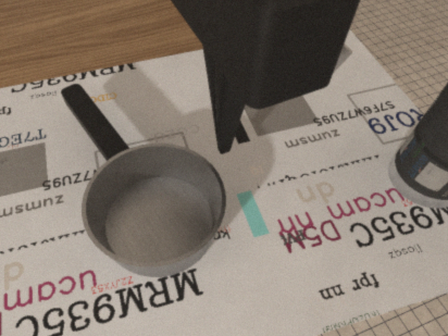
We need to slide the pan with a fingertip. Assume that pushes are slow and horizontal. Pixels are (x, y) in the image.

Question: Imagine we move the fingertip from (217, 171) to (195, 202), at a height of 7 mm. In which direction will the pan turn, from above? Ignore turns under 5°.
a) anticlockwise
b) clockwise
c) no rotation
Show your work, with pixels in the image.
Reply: In the image, it goes mostly down.
The center of mass is at (151, 206). Projected to the push's height, it's at (153, 211).
The push's line passes right of the center of mass.
Pushing down, right of the center of mass, turns it clockwise.
Answer: b
